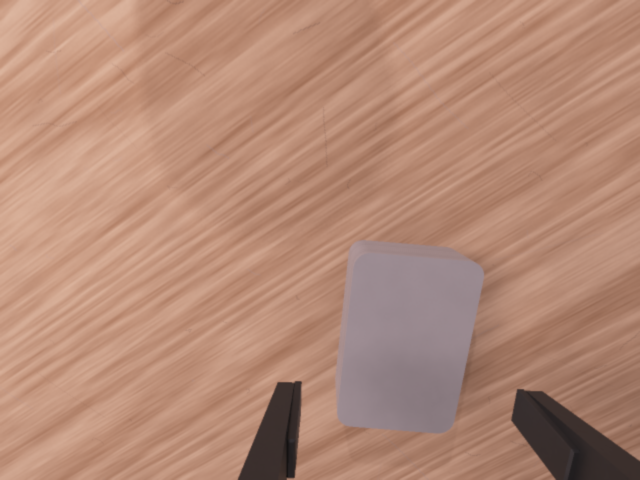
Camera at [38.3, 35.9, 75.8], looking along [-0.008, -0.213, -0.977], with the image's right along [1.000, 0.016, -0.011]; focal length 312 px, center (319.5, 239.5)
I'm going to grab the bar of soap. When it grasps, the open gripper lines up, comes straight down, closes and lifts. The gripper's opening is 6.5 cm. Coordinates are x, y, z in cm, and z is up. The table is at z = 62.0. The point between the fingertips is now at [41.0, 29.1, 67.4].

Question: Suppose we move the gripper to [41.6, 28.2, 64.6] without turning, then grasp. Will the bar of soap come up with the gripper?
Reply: No.

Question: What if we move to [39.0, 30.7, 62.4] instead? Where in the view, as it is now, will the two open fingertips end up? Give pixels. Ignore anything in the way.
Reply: [263, 288] and [407, 293]

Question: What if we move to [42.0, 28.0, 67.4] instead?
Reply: [331, 428] and [537, 435]

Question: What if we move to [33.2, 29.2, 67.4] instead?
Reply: [47, 389] and [257, 396]

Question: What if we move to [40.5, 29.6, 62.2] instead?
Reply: [297, 308] and [435, 313]

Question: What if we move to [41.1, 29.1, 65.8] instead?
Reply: [305, 363] and [486, 370]

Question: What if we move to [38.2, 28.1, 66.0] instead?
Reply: [224, 391] and [405, 398]
